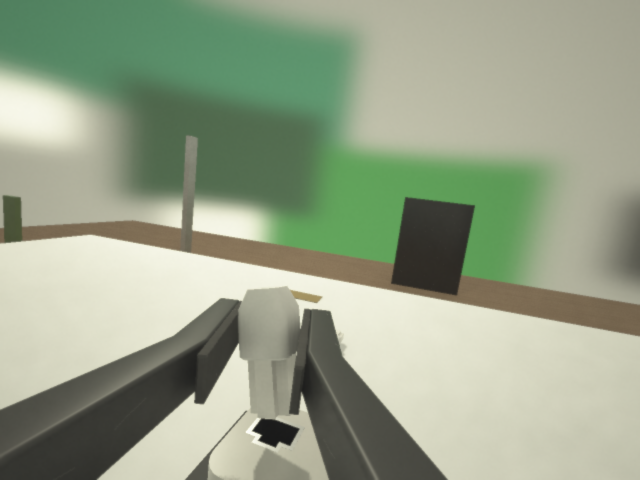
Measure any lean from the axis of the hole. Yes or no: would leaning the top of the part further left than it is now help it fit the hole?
no
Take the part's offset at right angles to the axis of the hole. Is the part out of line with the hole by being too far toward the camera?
Yes
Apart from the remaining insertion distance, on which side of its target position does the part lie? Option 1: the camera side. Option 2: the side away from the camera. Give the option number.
1
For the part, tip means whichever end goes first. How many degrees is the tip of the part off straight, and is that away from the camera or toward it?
15°, toward the camera
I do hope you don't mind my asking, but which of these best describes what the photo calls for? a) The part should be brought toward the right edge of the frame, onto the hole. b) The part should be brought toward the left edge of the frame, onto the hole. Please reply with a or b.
a
